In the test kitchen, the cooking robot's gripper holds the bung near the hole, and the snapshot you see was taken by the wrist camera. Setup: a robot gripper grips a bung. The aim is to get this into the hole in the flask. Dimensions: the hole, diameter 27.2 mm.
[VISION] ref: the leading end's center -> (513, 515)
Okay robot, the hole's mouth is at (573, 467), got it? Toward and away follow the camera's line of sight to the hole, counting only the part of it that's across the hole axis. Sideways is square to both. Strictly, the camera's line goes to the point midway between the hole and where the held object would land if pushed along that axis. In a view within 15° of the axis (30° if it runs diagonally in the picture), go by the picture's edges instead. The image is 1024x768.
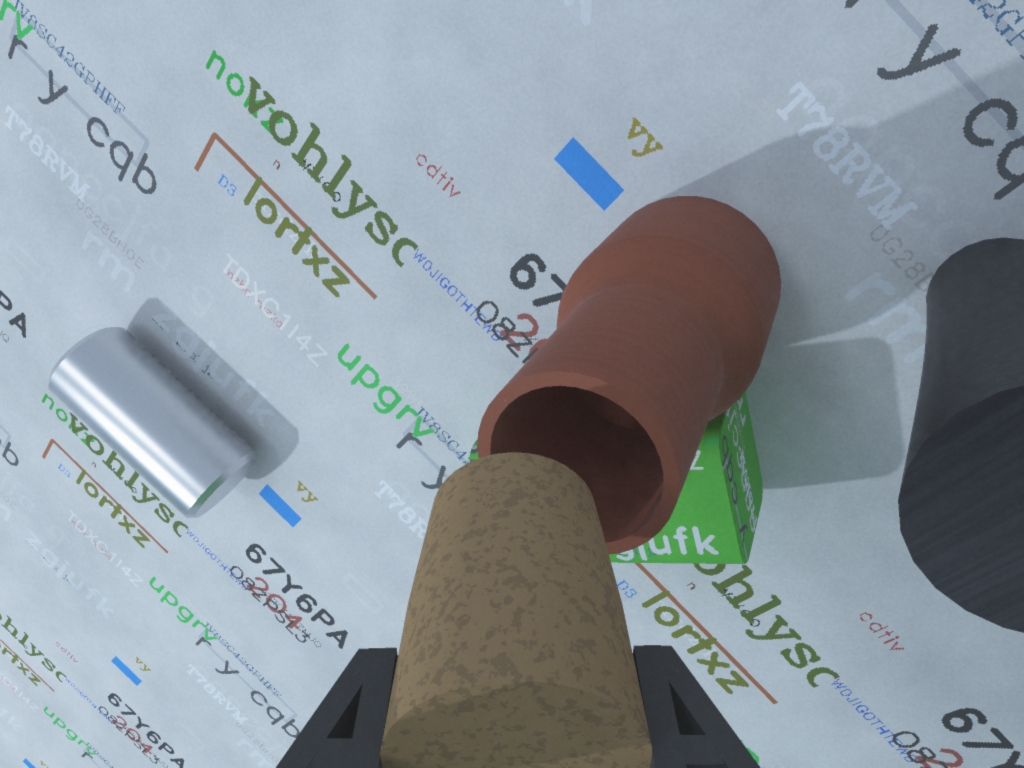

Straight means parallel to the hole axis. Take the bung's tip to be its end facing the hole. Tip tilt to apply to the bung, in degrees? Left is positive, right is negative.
-23.5°

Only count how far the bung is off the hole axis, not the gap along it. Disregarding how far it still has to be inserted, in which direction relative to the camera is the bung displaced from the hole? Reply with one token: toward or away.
away

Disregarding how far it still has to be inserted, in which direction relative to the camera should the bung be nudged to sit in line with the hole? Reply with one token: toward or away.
toward

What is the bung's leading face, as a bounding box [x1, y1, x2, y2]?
[432, 452, 594, 571]

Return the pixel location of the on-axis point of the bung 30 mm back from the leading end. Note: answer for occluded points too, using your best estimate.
(515, 702)

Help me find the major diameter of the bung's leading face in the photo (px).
163 px

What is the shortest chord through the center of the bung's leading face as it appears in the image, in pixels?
119 px

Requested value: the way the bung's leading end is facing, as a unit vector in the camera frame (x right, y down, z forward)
[-0.01, -0.57, 0.82]

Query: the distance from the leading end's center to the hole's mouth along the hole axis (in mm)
9.9 mm

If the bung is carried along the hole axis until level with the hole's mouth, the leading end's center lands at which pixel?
(538, 479)

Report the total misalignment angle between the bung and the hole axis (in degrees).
23.8°
